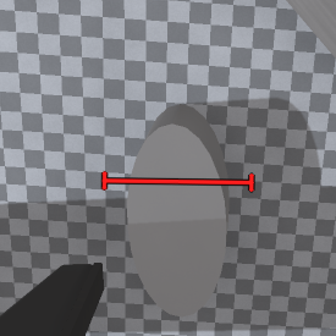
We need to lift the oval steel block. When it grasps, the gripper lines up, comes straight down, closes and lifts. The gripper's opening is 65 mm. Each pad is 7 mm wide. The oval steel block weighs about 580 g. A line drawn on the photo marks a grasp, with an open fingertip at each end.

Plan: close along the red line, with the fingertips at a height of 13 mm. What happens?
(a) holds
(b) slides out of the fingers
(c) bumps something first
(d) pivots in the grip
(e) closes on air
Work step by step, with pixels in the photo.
Open fingertips: (104, 180) and (251, 182)
Way in: clear.
The fingers overlap it by 10 mm from their tips.
Width at the pads: 40 mm
Once gripped, the pads press on it about 10° from head-on.
Weight: about 580 g
Center of mass: (180, 211), 17 mm horizontally from the middle of where it's gripped
The pads can hold that.
Answer: a
